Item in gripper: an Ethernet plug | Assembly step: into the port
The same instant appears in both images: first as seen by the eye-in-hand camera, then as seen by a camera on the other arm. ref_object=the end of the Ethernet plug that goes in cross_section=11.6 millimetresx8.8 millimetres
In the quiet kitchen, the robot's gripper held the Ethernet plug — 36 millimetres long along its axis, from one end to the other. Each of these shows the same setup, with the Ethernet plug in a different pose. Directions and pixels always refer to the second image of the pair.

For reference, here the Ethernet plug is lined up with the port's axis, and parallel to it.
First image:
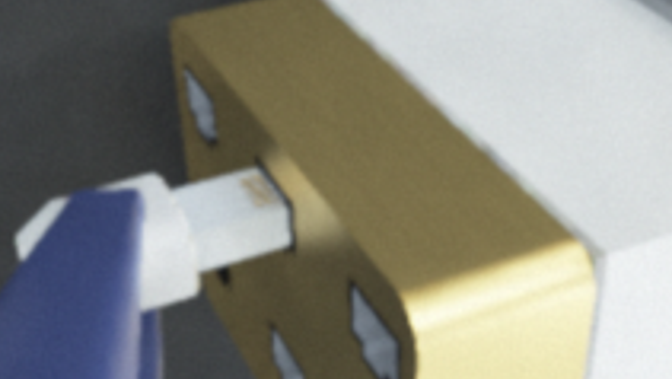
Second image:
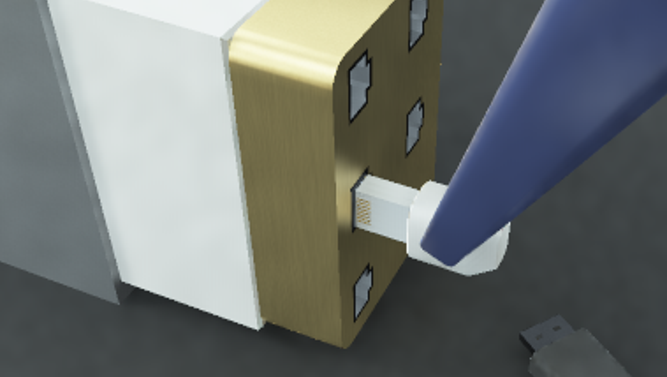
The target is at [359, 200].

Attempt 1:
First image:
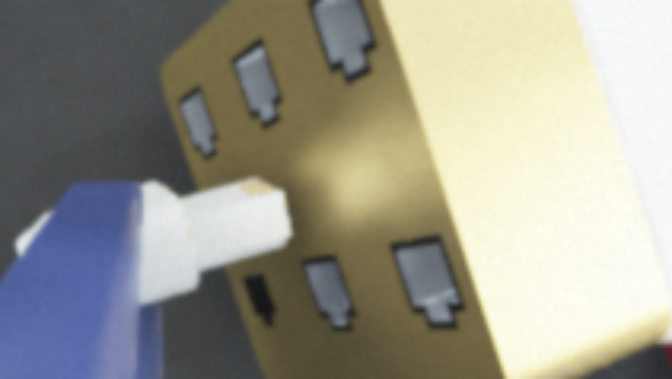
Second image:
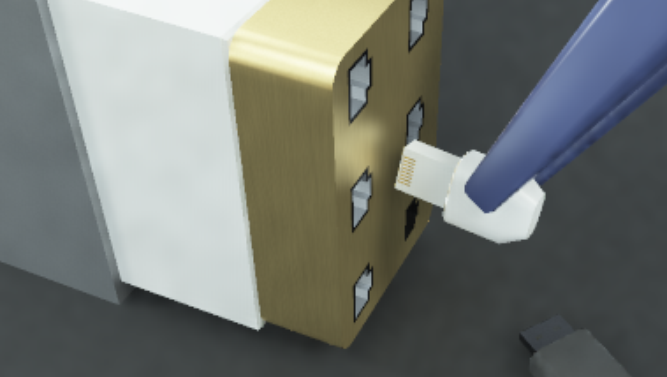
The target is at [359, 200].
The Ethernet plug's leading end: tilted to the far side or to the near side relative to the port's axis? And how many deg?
0 degrees

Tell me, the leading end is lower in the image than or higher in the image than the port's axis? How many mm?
Higher, 11.9 mm

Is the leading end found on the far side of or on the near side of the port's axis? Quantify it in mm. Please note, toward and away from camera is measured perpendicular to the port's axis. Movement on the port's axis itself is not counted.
Far side, 13.8 mm

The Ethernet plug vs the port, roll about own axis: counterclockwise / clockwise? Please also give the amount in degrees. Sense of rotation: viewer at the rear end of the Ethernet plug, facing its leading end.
Clockwise, 16 degrees

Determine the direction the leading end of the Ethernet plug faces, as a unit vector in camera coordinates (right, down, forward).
[-0.90, -0.38, 0.22]
